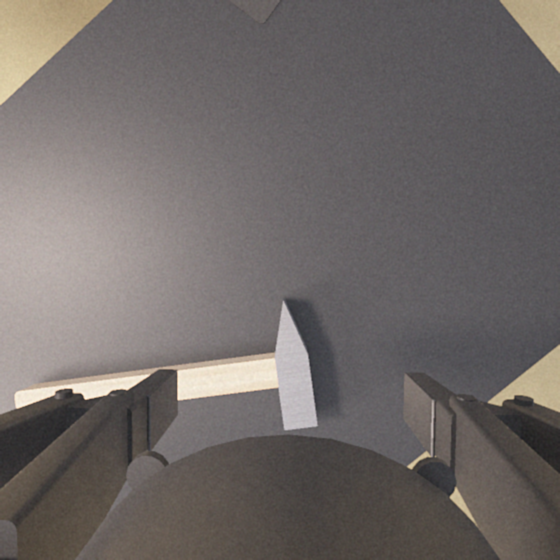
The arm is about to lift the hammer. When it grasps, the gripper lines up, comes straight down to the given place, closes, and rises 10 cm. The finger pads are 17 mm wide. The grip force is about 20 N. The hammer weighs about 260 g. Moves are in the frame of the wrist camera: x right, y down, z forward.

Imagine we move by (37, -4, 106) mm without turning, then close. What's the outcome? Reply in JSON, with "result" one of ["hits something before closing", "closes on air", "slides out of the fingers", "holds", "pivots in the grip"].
{"result": "hits something before closing"}
